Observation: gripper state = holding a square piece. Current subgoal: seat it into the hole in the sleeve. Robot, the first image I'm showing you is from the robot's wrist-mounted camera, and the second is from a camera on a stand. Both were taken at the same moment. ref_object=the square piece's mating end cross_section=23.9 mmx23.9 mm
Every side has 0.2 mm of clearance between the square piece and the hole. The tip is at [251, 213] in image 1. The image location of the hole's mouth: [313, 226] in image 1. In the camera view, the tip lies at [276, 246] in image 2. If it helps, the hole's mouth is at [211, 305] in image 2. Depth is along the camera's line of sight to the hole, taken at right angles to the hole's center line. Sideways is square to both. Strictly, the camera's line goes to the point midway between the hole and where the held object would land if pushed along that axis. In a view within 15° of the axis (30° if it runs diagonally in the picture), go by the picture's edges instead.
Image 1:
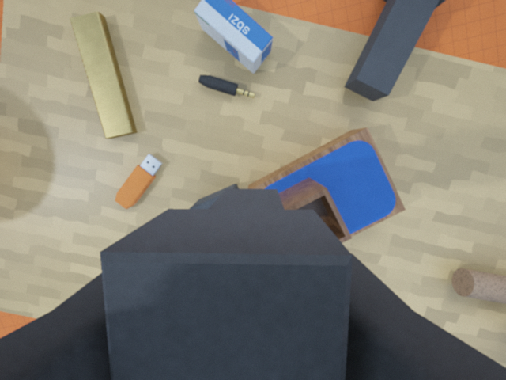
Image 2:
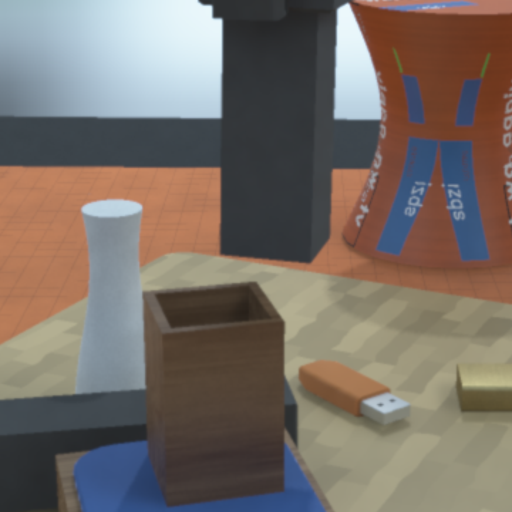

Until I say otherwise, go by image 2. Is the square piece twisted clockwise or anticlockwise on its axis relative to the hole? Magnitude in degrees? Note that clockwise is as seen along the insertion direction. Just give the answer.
28° clockwise

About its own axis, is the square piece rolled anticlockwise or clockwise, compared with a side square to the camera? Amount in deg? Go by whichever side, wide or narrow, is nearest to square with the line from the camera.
14° clockwise

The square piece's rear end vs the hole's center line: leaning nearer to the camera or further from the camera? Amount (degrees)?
1° further

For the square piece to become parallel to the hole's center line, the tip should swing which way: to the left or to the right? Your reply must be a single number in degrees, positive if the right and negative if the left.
+1

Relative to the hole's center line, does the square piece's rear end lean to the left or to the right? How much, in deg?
1° right

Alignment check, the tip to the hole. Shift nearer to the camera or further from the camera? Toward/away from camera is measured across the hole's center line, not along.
nearer

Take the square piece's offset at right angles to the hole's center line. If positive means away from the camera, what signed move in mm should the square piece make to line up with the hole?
-27.9 mm
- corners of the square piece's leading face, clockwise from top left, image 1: [226, 188], [276, 189], [276, 237], [227, 237]
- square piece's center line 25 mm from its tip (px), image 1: [249, 228]
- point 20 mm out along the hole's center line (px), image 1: [323, 240]
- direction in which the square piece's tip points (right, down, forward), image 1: [0.03, -0.15, 0.99]
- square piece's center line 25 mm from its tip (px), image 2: [278, 154]
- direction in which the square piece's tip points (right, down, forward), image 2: [-0.04, 0.96, 0.29]
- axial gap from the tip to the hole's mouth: 0.0060 m
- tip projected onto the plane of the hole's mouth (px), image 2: [276, 267]
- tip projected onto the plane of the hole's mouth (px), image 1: [251, 210]
